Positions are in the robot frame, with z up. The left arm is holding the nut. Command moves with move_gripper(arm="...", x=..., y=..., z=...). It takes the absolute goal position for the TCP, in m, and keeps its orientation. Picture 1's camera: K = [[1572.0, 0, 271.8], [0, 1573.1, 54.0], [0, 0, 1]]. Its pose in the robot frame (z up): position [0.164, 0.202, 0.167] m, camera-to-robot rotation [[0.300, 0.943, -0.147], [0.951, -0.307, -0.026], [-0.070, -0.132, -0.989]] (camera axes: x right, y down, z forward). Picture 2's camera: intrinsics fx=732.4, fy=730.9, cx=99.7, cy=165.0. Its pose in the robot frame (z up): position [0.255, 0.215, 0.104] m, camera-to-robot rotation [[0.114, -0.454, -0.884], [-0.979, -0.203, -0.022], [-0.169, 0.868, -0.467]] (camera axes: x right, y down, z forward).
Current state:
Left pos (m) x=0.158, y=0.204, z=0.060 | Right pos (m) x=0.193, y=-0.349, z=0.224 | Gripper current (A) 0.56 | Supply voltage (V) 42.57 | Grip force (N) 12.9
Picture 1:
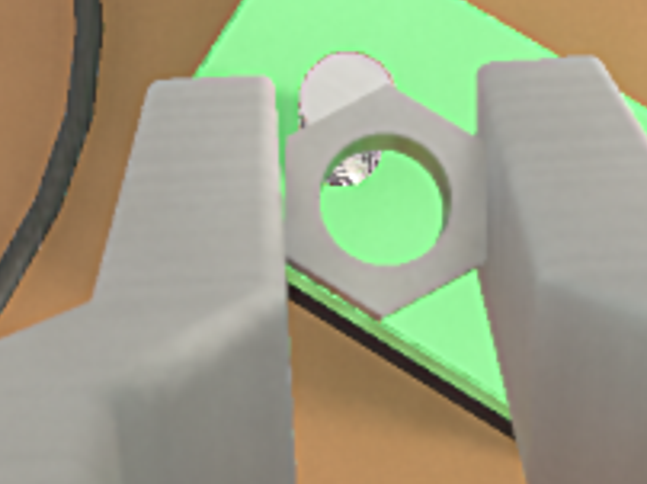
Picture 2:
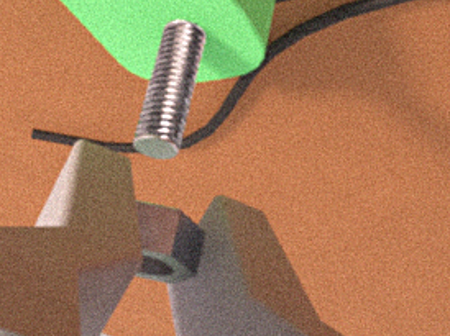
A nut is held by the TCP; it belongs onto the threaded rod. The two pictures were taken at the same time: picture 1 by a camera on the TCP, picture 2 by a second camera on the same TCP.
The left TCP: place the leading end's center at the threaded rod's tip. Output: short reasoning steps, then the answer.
Now at x=0.158, y=0.204, z=0.060
Move by x=-0.010, y=0.001, z=-0.017
x: 0.158 - 0.010 = 0.148
y: 0.204 + 0.001 = 0.205
z: 0.060 - 0.017 = 0.043
Final answer: move_gripper(arm="left", x=0.148, y=0.205, z=0.043)
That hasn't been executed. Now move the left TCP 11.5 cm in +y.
move_gripper(arm="left", x=0.158, y=0.319, z=0.060)
